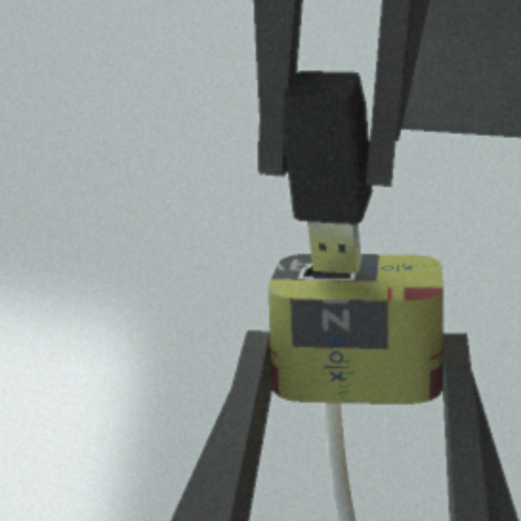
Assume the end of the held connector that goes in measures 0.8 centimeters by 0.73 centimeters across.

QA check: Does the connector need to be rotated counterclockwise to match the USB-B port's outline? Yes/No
Yes

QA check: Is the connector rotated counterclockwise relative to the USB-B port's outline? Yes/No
No

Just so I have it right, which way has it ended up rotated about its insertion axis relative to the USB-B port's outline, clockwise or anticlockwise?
Clockwise

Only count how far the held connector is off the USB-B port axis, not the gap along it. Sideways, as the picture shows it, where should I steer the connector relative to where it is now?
Further left

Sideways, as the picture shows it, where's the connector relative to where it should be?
Too far right

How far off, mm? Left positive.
-2 mm

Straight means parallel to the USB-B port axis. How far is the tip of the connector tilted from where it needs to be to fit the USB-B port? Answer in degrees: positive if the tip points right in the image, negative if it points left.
+4°

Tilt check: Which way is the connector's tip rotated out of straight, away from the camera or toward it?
The tip is rotated 18° away from the camera.
